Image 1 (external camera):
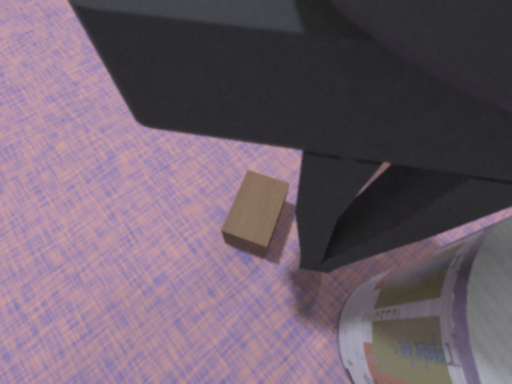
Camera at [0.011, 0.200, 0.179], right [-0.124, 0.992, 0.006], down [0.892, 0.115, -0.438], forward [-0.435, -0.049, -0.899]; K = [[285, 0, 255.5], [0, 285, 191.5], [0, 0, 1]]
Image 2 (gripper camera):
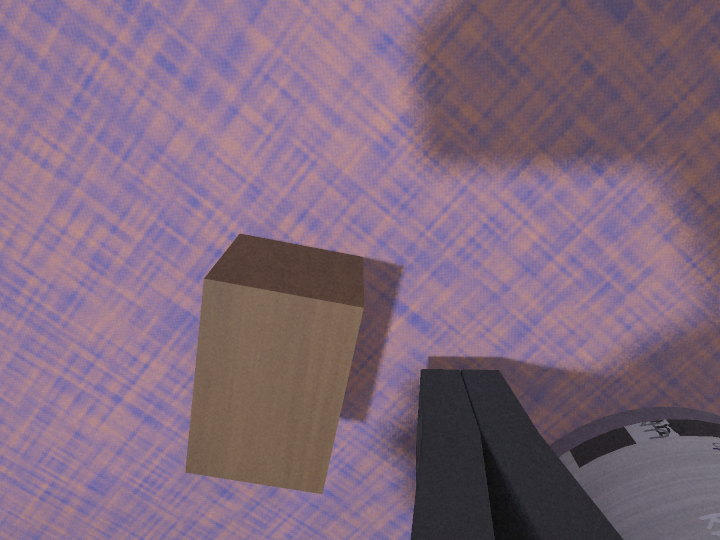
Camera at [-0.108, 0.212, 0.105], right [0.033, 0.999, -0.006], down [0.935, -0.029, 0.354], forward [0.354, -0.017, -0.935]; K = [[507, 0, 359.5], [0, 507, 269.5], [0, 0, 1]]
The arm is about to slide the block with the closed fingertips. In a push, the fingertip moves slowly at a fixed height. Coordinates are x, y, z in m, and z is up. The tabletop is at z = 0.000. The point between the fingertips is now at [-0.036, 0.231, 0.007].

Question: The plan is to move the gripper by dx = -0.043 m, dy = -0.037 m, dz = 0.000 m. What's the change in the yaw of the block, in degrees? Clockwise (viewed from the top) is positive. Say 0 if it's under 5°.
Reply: -33

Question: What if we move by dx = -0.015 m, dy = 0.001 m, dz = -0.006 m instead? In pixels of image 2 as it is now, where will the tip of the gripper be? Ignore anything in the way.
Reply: [456, 339]
